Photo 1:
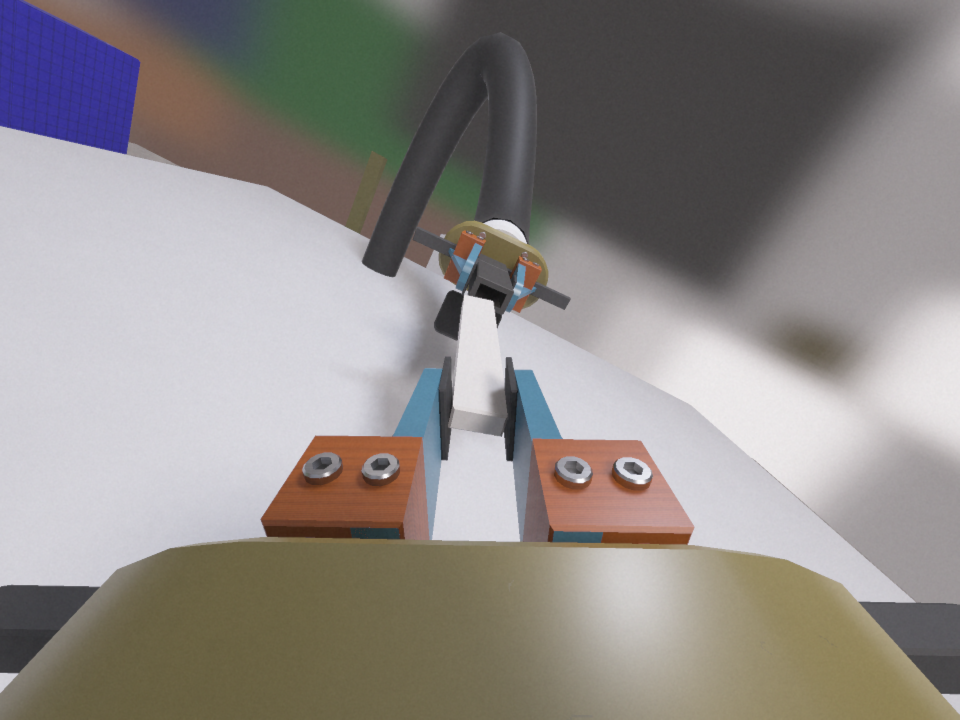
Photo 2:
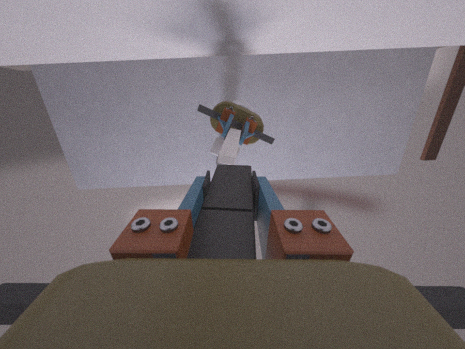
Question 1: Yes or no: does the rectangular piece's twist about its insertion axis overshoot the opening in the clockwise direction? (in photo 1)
No

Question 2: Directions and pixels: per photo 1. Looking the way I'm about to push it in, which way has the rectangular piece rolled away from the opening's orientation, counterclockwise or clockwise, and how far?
Counterclockwise, 11°.

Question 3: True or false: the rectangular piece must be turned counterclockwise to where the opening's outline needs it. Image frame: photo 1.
False

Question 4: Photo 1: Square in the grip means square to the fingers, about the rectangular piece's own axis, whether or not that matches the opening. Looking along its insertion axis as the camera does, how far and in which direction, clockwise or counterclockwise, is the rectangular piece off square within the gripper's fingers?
It's 12° clockwise off square in the fingers.

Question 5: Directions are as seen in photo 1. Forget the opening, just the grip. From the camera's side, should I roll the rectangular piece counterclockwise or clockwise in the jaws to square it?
counterclockwise

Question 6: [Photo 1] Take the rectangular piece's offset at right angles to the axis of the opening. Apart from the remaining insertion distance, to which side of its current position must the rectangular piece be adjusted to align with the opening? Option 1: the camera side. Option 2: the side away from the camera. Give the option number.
2

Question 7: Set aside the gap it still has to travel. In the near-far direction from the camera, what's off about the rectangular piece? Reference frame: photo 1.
It's too near the camera.

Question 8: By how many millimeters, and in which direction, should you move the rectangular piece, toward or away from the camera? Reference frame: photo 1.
3.0 mm away from the camera

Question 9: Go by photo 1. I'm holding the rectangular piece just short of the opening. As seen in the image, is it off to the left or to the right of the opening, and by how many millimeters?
To the left, 7.0 mm
